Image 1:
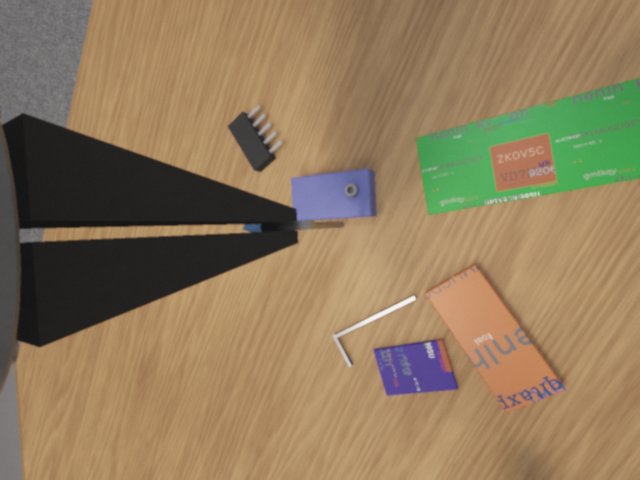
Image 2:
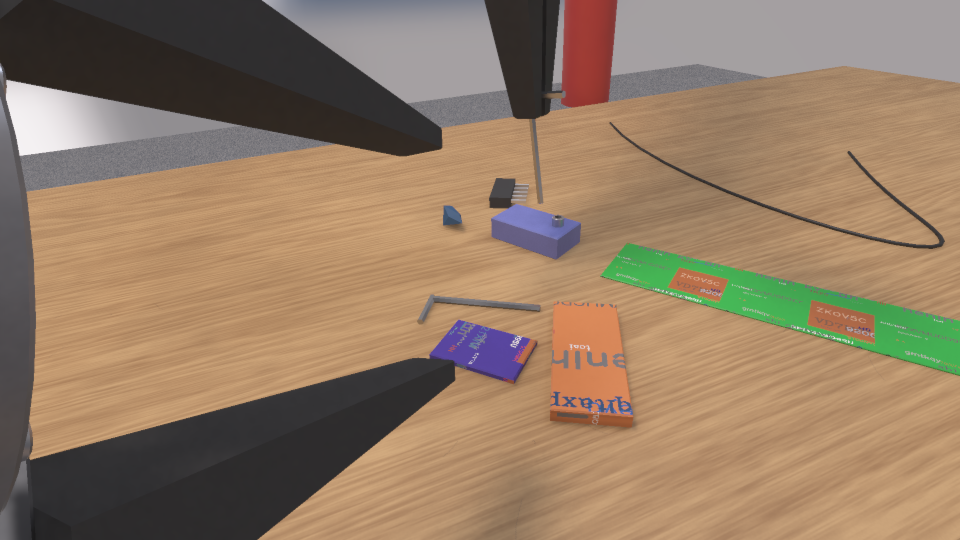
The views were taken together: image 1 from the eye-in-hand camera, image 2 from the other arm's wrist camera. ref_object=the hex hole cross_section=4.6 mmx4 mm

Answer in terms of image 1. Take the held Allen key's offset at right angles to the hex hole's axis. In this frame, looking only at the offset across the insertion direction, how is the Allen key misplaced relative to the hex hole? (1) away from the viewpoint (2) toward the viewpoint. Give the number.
2
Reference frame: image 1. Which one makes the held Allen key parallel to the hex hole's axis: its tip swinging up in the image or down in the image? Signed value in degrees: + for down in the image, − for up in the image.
+1
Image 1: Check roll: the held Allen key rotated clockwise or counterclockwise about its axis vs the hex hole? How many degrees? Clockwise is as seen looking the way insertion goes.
Hard to tell from this view: somewhere between 33° clockwise and 5° counterclockwise. I'd look again from closer, or from another side.
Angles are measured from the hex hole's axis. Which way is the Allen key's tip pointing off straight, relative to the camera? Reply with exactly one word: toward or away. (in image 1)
toward
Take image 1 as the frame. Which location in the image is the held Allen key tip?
[341, 224]
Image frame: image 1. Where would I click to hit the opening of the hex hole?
[350, 190]
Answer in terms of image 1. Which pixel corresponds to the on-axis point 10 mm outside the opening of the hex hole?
[344, 188]
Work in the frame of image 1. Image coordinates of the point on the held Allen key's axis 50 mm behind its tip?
[285, 226]
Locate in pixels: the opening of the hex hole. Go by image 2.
[558, 217]
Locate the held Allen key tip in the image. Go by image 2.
[540, 202]
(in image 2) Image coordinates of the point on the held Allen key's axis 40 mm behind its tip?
[533, 136]
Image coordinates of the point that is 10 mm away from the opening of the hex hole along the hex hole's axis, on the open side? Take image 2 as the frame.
[558, 202]
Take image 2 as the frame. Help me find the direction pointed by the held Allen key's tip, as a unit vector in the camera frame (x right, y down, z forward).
[0.15, 0.89, 0.43]
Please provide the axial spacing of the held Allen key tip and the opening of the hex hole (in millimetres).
17.1 mm
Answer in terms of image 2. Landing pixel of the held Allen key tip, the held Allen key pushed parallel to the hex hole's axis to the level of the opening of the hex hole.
[539, 228]
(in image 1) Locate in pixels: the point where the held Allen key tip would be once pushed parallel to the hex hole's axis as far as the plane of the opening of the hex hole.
[351, 223]
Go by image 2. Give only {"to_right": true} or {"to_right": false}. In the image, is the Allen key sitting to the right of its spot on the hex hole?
{"to_right": false}
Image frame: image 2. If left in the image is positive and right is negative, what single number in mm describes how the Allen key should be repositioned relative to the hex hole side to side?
-11.2 mm
